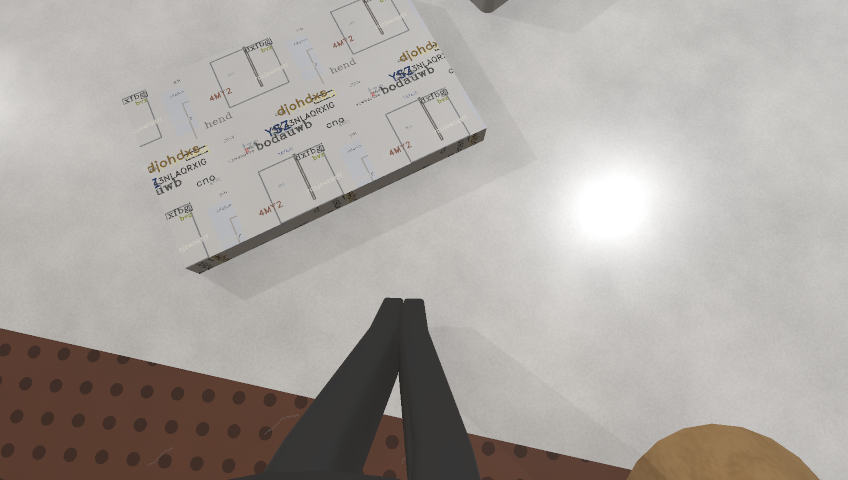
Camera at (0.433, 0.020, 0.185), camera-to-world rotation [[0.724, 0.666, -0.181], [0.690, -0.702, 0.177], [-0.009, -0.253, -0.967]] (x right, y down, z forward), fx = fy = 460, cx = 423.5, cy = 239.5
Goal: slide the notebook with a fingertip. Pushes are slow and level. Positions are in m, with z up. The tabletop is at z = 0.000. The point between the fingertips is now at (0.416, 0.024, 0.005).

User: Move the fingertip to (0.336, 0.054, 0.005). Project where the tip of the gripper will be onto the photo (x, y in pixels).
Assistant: (318, 139)

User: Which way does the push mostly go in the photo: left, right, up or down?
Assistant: up

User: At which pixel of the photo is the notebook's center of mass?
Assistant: (304, 117)

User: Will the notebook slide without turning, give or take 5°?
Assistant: Yes.

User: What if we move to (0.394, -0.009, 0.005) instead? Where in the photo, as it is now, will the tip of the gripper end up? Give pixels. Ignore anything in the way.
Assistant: (300, 344)
